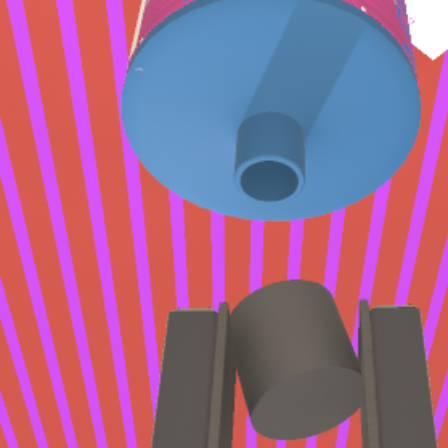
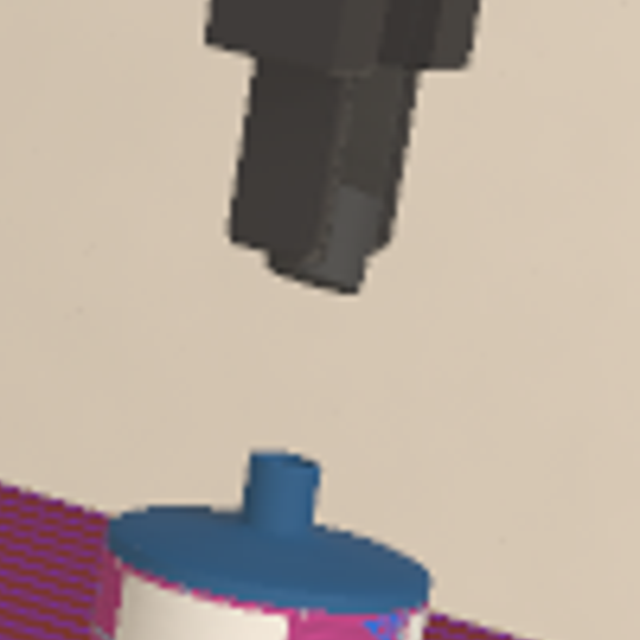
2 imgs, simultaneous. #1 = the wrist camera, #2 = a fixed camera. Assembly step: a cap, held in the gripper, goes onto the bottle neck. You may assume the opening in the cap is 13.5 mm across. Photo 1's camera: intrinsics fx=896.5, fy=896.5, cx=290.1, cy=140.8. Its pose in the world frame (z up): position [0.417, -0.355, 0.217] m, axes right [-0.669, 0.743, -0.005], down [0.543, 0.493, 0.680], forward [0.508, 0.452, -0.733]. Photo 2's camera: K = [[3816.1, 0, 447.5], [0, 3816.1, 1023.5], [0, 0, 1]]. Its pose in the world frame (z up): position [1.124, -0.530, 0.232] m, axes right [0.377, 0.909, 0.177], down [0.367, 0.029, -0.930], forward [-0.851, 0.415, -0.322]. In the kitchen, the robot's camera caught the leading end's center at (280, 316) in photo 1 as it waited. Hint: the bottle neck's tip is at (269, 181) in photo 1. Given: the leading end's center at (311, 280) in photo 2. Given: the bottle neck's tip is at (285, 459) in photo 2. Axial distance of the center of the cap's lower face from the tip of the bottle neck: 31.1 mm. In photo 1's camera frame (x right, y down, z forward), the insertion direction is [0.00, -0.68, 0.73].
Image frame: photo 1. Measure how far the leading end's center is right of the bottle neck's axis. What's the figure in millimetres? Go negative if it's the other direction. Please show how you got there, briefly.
Leading end at (280, 316), bottle neck at (269, 181)
Gap along the axis ≈ 31.1 mm
Pushed straight on, it lands at (282, 173)
Its miss has a component of 13.1 px right
Scale that way ≈ 5.54 px/mm
Offset = 13.1 / 5.54 = 2.4 mm
Final answer: +2.4
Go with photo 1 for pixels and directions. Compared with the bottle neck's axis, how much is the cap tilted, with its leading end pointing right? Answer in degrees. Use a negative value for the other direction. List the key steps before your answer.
Leading end at (280, 316)
10 mm back along its center line: (298, 369)
If it were straight, that would be at (279, 372)
The difference has a component of 18.7 px right
At about 6.83 px/mm, that's 18.7 / 6.83 = 2.7 mm
Its back end leans asin(2.7 / 10) = 16° that way, so its leading end points left
Final answer: -16
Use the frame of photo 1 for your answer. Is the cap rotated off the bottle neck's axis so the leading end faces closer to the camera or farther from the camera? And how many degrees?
2° farther
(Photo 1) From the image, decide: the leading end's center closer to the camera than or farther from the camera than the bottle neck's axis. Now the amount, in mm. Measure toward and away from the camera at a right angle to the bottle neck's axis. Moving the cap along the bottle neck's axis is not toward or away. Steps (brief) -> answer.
Photo 1: leading end at (280, 316), bottle neck at (269, 181)
Photo 2: leading end at (311, 280), bottle neck at (285, 459)
Let g be the gap along the axis, d the offset away from photo 1's camera, and s the offset to the right in photo 1
s ≈ 2.4 mm
In photo 1 it looks 20.7 mm out along the axis: 0.71 g + 0.7 d - 0.01 s = 20.7
In photo 2 it looks 31.1 mm out along the axis: 0.98 g - 0.09 d + 0.17 s = 31.1
Solving: g = 31.1 mm, d = -2.0 mm
Final answer: 2.0 mm closer
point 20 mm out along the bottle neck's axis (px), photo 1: (266, 268)
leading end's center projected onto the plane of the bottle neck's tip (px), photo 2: (282, 455)
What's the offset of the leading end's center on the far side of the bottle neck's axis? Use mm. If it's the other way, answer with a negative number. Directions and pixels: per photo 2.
+3.1
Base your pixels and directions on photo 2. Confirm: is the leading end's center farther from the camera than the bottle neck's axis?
yes
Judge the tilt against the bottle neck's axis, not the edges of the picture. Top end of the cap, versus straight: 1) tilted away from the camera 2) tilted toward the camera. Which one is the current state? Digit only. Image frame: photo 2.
1
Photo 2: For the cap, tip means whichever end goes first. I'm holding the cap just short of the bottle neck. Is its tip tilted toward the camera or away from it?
Toward the camera.
